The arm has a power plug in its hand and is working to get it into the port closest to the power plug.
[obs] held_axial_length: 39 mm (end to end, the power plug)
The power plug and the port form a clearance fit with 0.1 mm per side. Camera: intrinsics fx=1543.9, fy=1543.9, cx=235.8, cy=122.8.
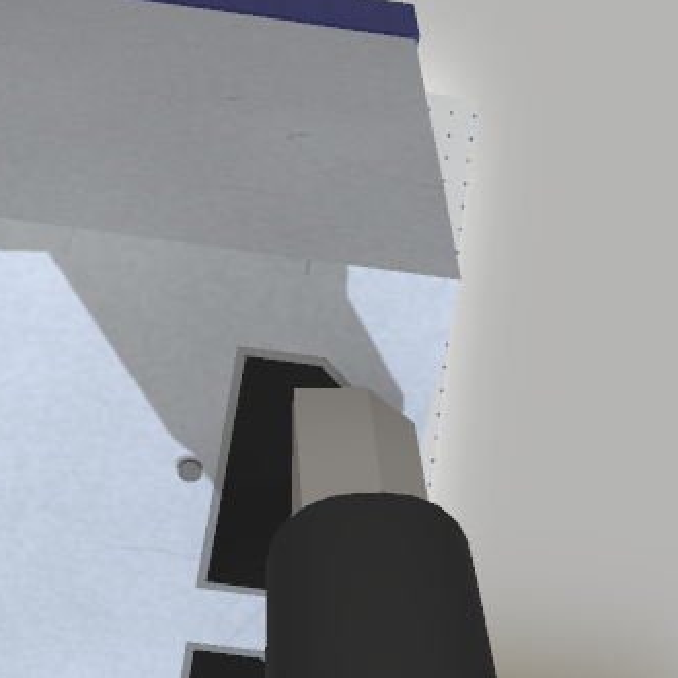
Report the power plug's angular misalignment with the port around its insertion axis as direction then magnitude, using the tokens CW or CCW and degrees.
CCW 8.3
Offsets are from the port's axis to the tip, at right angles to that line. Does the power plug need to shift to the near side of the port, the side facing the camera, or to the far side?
near
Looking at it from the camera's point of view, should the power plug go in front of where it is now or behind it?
front
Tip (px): (350, 503)
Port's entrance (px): (284, 481)
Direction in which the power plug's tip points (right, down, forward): [-0.01, -0.46, 0.89]
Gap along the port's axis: 0.0014 m
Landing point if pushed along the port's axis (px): (349, 491)
